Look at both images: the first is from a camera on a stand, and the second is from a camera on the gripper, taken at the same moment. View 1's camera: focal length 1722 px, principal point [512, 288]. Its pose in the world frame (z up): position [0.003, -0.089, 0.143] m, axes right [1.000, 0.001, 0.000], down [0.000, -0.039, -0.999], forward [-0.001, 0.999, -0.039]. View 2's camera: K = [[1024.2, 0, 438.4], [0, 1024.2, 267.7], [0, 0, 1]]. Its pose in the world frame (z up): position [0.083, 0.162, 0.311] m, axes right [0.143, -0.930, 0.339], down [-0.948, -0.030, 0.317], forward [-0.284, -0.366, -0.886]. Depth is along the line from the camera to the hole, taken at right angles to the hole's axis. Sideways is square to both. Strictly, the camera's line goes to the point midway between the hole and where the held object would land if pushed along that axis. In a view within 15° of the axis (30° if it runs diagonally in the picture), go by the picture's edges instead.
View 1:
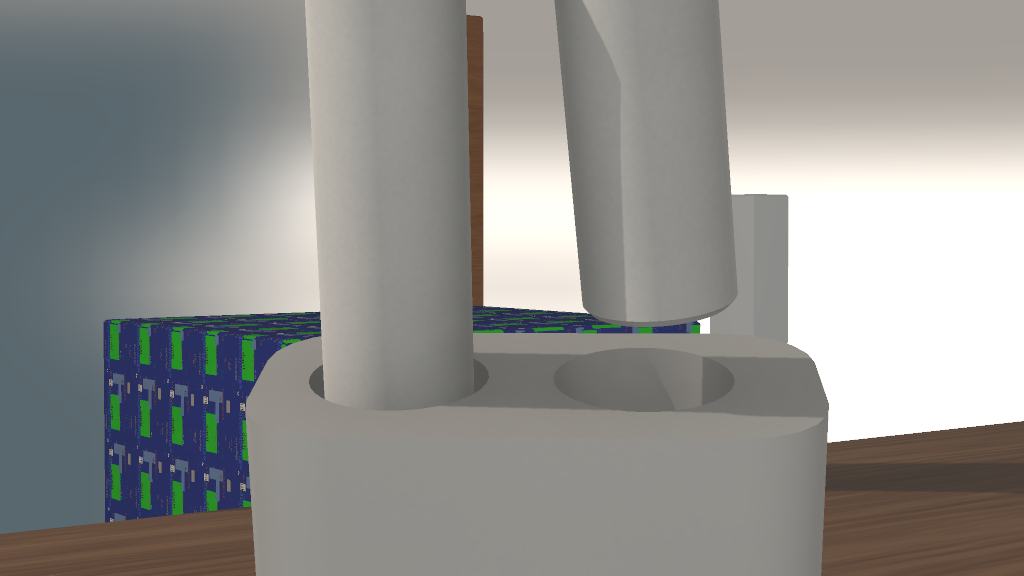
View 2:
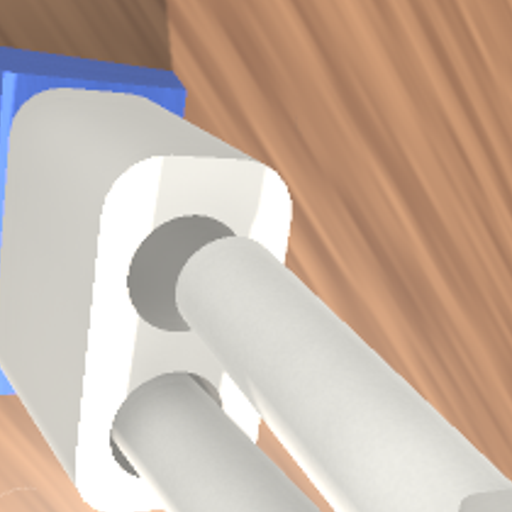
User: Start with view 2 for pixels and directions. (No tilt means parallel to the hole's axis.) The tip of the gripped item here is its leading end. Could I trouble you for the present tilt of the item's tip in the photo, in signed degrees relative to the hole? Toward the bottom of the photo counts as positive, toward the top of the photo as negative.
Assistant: -5°
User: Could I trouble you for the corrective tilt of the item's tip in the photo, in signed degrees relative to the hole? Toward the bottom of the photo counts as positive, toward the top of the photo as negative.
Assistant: +5°
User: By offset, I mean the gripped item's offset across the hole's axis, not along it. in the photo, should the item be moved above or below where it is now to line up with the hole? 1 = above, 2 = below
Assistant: 2
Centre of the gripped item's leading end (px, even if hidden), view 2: [225, 283]
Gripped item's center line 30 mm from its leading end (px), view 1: [641, 71]
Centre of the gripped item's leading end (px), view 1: [660, 305]
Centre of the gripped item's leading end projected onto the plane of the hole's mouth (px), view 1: [659, 385]
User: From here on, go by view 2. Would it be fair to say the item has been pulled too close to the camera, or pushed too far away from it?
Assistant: pushed
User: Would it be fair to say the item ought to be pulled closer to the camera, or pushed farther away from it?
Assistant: pulled
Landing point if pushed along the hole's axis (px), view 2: [202, 264]
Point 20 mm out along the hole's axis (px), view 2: [232, 311]
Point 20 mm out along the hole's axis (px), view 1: [645, 230]
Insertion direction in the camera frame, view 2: [-0.57, -0.33, 0.75]
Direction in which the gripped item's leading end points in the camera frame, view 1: [0.10, 0.96, 0.28]
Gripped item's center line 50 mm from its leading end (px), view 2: [355, 425]
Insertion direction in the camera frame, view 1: [0.01, 0.95, 0.30]
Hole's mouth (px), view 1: [643, 378]
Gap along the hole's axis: 10.9 mm
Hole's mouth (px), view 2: [188, 274]
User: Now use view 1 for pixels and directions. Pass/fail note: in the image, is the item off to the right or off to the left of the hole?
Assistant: Off to the right
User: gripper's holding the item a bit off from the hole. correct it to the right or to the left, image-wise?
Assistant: to the left
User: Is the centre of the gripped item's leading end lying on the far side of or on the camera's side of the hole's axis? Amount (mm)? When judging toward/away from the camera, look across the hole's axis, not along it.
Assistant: Camera's side, 2.5 mm
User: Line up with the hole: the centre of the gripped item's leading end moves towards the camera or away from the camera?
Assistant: Away
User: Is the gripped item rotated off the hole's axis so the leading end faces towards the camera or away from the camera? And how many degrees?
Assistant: Towards, 1°
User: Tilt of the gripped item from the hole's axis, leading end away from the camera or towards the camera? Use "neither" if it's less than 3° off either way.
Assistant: neither
